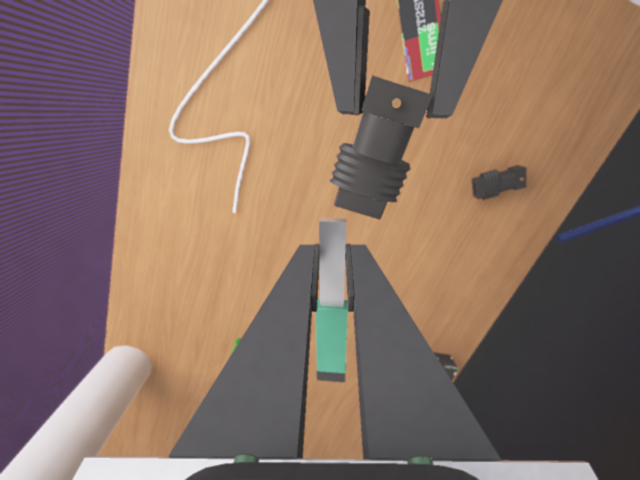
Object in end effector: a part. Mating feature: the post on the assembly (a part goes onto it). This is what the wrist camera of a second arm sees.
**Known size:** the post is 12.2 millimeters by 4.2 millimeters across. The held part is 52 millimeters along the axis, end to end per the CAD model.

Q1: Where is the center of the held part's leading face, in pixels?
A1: (357,207)
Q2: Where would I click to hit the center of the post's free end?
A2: (332,219)
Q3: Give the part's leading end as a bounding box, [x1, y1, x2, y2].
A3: [333, 195, 380, 220]
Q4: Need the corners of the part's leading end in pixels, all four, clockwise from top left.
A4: (336,195), (379,208), (380,220), (333,206)
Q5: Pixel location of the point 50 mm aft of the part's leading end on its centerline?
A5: (398,90)
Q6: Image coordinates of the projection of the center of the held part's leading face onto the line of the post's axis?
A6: (332,213)
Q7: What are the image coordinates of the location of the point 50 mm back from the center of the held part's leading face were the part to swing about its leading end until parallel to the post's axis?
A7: (363,85)
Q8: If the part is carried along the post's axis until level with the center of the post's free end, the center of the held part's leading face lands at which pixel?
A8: (357,213)
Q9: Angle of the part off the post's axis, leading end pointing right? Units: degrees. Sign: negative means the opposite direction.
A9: -15
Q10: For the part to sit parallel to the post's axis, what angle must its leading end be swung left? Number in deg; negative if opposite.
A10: -15
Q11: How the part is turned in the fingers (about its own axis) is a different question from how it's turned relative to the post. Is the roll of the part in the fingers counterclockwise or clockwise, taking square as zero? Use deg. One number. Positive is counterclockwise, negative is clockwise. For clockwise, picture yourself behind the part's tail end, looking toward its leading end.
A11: 13
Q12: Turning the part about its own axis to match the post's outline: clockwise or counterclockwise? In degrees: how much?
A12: counterclockwise, 2°
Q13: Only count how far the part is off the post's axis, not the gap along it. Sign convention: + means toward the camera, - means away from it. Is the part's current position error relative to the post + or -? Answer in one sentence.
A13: The error is -.
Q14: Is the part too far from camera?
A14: Yes
